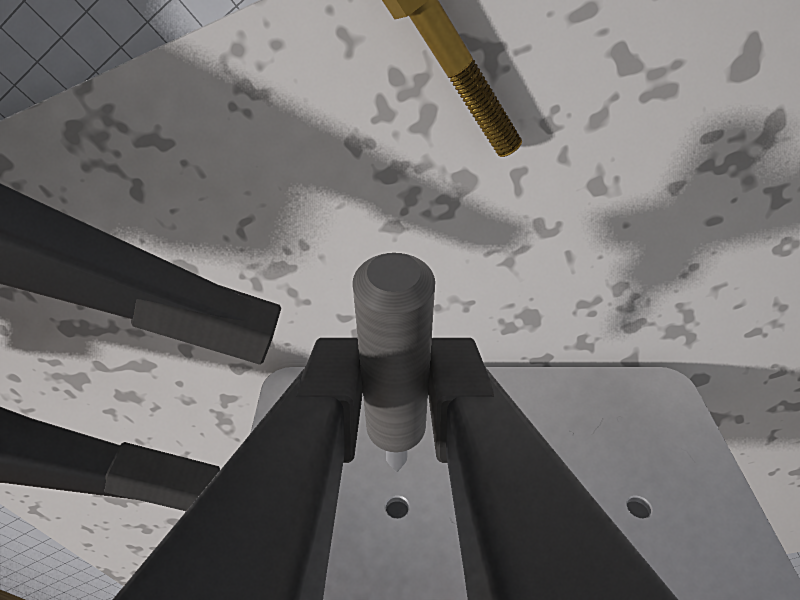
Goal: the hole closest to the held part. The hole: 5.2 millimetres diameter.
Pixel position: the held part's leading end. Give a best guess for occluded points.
[396, 470]
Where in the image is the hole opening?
[397, 506]
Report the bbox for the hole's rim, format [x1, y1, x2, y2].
[385, 496, 408, 517]
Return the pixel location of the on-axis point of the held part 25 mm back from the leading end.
[395, 411]
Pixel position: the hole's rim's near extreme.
[397, 517]
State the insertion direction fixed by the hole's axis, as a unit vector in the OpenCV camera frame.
[0.00, 0.78, 0.63]
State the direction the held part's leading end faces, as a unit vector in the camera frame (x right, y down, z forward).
[0.01, 0.65, 0.76]
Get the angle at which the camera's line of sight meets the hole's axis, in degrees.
31
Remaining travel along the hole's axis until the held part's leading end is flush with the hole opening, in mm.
14.9 mm
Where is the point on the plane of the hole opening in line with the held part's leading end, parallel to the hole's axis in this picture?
[396, 509]
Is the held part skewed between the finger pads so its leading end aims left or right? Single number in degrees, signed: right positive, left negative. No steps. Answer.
0
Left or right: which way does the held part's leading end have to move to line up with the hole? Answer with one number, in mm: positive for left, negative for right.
-0.1
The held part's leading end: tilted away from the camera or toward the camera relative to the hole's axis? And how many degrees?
10° away
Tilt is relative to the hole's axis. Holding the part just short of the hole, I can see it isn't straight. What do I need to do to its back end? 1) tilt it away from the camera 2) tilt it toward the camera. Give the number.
1
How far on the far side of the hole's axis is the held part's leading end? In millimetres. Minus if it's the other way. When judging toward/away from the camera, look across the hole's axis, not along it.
-0.6
